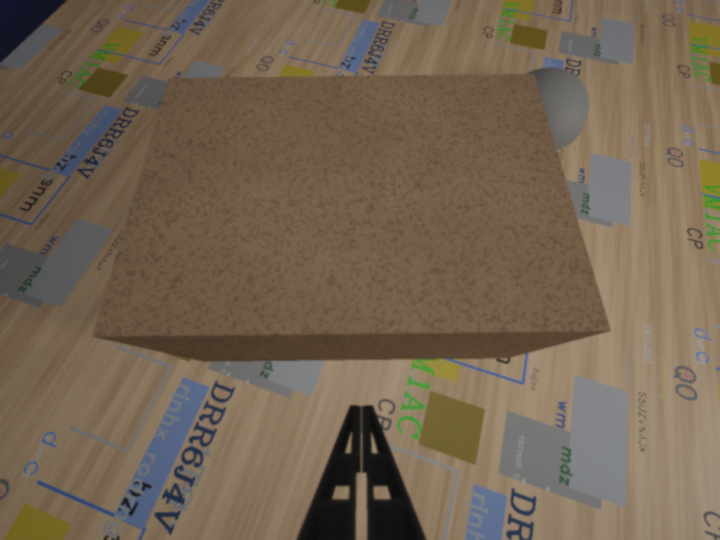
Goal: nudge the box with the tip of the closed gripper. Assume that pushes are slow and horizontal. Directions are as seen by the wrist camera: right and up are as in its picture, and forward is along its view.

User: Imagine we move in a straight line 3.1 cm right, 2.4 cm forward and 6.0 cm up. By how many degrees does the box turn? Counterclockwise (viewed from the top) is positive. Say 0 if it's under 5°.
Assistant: 21
